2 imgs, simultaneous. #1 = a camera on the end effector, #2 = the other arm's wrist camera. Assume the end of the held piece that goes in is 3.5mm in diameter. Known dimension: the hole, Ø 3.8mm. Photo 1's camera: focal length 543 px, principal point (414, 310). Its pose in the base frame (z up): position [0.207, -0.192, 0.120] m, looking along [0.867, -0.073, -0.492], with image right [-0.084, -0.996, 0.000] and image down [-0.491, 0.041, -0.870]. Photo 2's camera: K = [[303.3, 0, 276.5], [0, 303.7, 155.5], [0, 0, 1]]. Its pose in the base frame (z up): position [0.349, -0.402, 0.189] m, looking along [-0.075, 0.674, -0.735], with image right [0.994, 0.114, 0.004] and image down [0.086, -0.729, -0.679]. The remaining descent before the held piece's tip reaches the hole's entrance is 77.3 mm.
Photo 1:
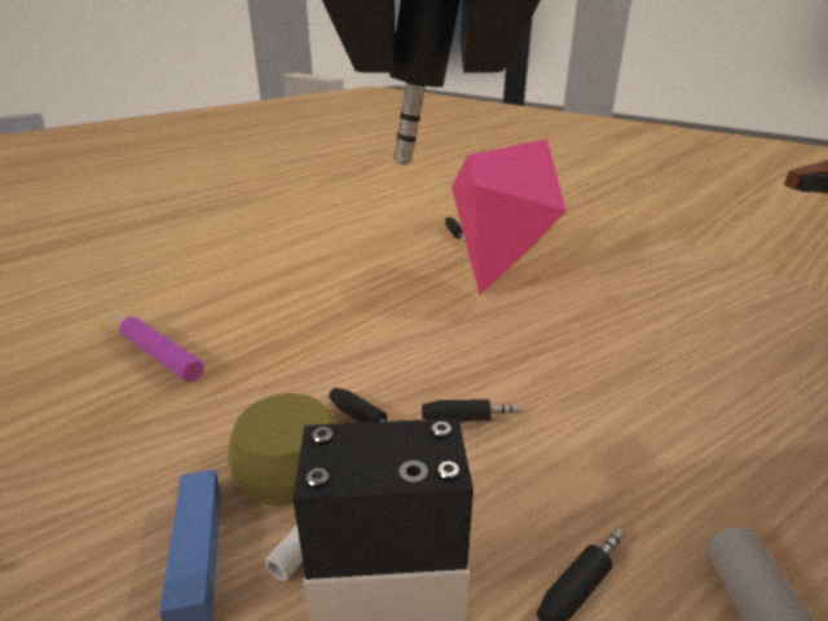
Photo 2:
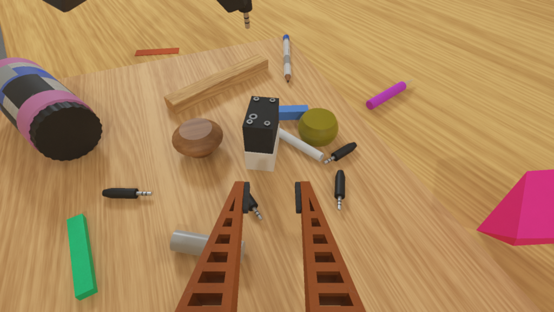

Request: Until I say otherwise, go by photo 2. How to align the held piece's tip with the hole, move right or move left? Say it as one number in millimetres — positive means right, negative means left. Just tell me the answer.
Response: -0.5
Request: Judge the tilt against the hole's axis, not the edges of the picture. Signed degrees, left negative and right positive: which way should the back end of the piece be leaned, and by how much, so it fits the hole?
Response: +3°
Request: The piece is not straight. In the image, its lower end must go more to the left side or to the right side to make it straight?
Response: left
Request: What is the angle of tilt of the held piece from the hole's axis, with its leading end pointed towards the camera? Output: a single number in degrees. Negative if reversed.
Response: -10
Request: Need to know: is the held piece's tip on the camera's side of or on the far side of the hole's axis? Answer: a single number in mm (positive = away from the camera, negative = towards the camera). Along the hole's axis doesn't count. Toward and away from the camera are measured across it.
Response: 1.9
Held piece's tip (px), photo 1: (402, 162)
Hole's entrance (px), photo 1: (413, 470)
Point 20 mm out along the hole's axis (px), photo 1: (413, 408)
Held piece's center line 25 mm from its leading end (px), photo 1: (429, 7)
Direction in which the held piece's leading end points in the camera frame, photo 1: [-0.18, 0.86, 0.48]
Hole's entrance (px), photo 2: (253, 116)
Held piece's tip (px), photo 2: (247, 27)
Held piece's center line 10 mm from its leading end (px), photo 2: (246, 14)
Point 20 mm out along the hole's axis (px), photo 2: (251, 97)
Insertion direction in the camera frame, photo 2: [0.00, 0.68, 0.73]
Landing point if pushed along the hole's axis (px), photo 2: (253, 114)
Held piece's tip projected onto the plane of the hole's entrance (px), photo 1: (405, 471)
